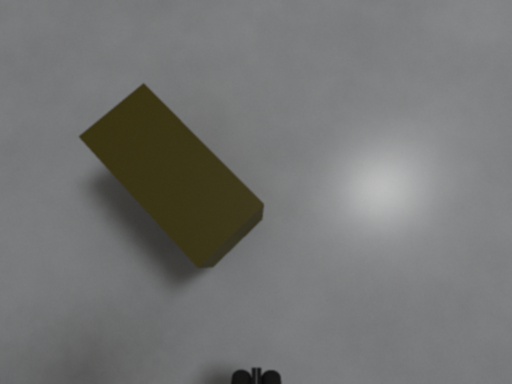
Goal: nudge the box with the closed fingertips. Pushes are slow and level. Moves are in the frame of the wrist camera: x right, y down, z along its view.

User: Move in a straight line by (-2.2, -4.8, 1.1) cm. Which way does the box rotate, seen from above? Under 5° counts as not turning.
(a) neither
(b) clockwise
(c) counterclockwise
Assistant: a

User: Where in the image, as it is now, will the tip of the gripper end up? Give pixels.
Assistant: (200, 240)

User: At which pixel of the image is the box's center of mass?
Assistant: (181, 182)

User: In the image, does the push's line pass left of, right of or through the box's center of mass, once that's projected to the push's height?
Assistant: Through it

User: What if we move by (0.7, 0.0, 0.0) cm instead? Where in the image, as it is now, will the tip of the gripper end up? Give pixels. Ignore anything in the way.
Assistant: (275, 378)

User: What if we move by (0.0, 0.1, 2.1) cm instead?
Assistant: (256, 354)

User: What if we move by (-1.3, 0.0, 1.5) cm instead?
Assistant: (223, 357)

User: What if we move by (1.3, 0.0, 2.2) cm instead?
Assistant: (286, 349)
